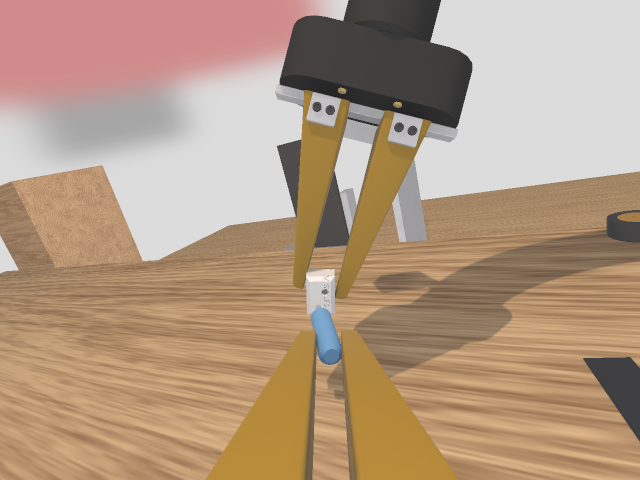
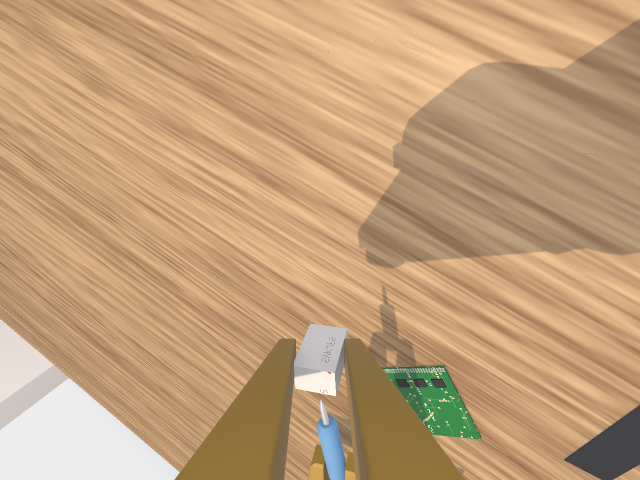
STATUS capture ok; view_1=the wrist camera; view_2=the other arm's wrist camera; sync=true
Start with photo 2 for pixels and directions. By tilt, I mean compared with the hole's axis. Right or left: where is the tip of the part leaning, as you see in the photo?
left

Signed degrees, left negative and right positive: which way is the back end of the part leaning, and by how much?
+6°

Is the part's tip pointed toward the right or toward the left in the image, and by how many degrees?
Toward the left, 6°

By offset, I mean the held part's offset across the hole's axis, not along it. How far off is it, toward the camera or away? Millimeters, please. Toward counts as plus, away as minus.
-1.9 mm

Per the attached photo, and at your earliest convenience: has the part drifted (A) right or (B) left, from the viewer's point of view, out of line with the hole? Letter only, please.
B

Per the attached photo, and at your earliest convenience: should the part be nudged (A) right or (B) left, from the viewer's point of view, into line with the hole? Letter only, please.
A

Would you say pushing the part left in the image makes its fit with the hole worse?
Yes

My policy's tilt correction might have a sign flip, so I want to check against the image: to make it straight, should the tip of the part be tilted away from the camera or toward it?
The tip should be tilted toward the camera.

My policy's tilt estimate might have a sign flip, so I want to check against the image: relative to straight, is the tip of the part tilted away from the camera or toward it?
The tip is tilted away from the camera.

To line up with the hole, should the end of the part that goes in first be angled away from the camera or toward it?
toward
